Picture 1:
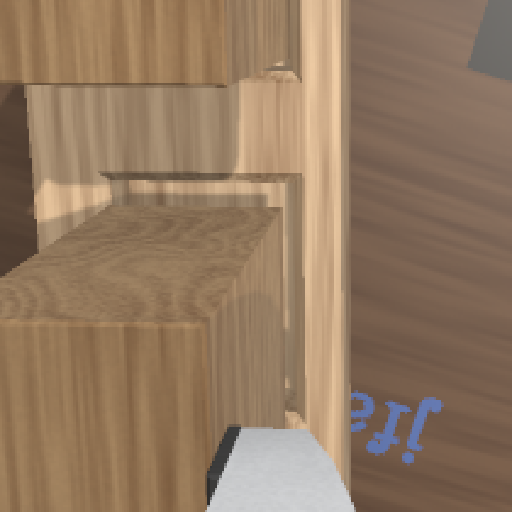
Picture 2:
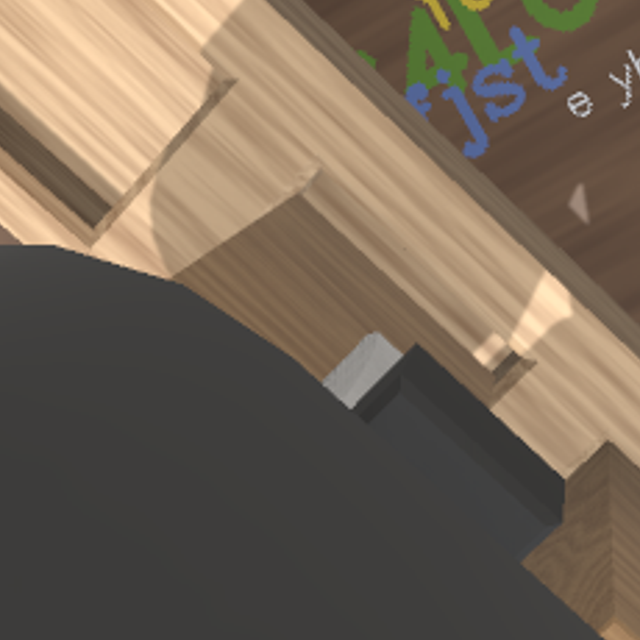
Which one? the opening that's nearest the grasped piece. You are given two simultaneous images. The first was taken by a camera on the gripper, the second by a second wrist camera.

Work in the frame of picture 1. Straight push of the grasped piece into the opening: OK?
Yes. It's lined up and straight, so guide it straight in.
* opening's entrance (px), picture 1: (203, 301)
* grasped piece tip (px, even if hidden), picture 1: (200, 319)
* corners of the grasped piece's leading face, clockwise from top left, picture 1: (112, 207), (279, 209), (283, 426), (125, 422)
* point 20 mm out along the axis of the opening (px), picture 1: (180, 334)
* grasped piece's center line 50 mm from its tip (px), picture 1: (126, 427)
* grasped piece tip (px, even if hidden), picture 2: (333, 352)
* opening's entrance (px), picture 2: (351, 339)
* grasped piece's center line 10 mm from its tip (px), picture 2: (320, 371)
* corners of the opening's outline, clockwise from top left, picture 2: (317, 169), (521, 361), (383, 496), (182, 317)
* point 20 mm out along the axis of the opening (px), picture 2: (326, 375)
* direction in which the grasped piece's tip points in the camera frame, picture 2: [0.05, -0.27, 0.96]
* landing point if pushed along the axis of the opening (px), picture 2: (343, 338)
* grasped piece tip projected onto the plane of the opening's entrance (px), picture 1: (208, 307)
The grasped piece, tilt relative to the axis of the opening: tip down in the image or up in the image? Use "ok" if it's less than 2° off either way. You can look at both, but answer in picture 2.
ok
